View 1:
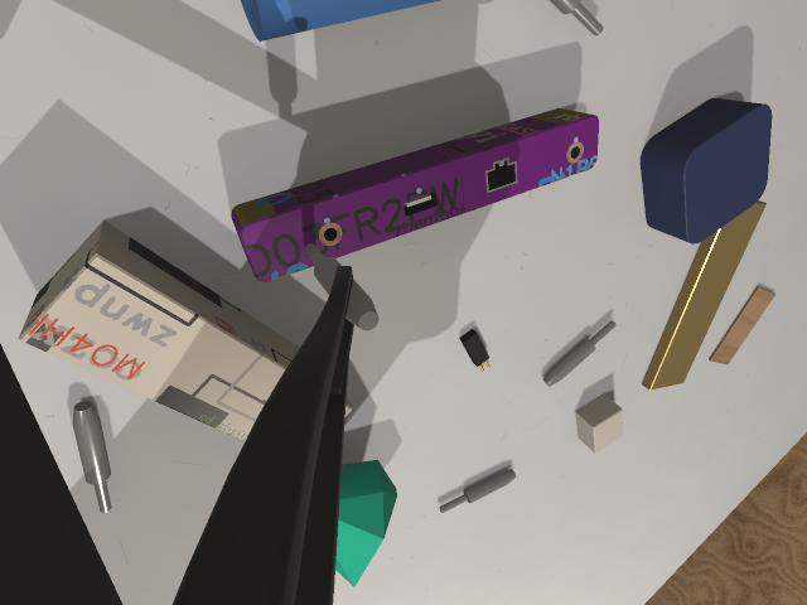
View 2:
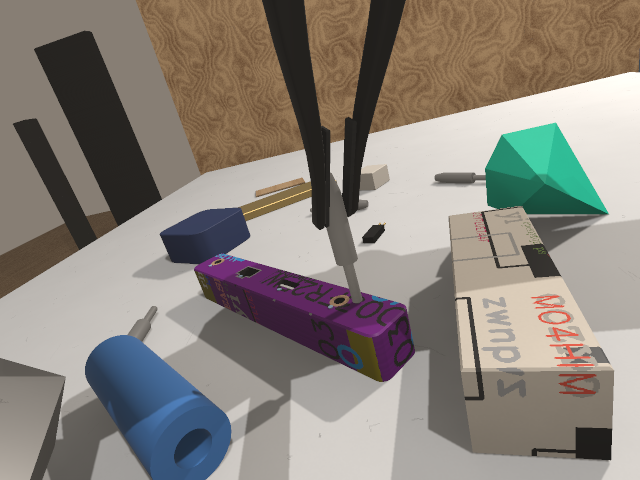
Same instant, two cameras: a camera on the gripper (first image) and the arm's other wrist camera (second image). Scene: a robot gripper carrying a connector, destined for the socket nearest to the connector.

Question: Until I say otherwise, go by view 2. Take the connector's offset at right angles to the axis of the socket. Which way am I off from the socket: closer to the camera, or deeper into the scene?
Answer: Closer to the camera.
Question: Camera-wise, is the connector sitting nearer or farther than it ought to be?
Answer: nearer
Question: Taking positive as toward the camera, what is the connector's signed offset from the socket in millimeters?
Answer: +4.5 mm
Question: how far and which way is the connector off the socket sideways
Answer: 7.0 mm right
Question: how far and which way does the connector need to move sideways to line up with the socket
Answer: 7.0 mm left
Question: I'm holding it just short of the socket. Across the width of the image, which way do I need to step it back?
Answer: To the left.
